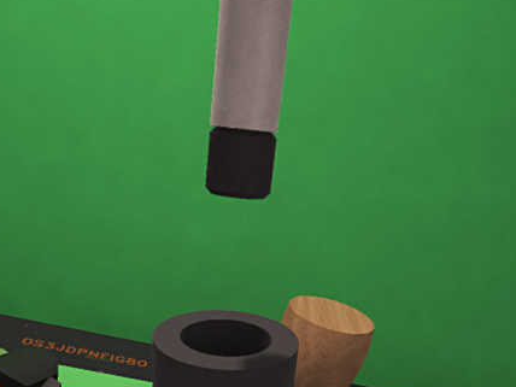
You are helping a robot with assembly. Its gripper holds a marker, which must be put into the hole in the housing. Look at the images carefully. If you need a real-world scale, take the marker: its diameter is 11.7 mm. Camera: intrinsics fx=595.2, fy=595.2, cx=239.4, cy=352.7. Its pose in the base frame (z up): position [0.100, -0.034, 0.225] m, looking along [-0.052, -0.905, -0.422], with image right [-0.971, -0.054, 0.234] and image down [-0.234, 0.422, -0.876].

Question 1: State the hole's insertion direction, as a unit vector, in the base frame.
[-0.17, 0.00, -0.98]

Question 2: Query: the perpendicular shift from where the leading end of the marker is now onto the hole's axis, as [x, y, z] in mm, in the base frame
[0.7, -2.1, -0.1]

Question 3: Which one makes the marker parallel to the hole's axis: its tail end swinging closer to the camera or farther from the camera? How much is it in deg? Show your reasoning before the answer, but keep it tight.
If it were straight, the marker would be seen about 79° from end-on
It's seen about 85° from end-on
Its tail end leans 85 - 79 = 6° farther from the camera, so its leading end points closer to the camera
Answer: Closer, 6 degrees

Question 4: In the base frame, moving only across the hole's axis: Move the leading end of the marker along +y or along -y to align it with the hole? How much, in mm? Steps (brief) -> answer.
Move right ≈ -0.6 mm, along [-0.98, -0.05, 0.17]
Move farther from the camera ≈ 2.2 mm, along [0.05, -1.00, -0.01]
y: -0.6 × -0.05 + 2.2 × -1.0 = -2.2 mm
Answer: -y, 2.2 mm

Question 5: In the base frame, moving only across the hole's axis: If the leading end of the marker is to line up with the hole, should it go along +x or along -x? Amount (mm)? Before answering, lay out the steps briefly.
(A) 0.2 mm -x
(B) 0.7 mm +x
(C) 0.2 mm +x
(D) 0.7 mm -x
Move right ≈ -0.6 mm, along [-0.98, -0.05, 0.17]
Move farther from the camera ≈ 2.2 mm, along [0.05, -1.00, -0.01]
x: -0.6 × -0.98 + 2.2 × 0.05 = 0.7 mm
Answer: B

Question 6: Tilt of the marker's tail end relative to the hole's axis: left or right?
Right

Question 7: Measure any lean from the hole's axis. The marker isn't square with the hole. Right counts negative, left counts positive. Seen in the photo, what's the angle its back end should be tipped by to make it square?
2°
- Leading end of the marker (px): (237, 195)
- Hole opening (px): (226, 336)
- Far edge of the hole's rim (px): (227, 319)
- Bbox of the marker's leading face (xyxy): [210, 191, 264, 199]
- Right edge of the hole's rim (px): (272, 339)
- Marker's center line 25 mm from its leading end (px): (252, 39)
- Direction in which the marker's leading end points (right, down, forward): [-0.10, 0.93, 0.34]
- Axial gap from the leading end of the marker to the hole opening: 28.5 mm
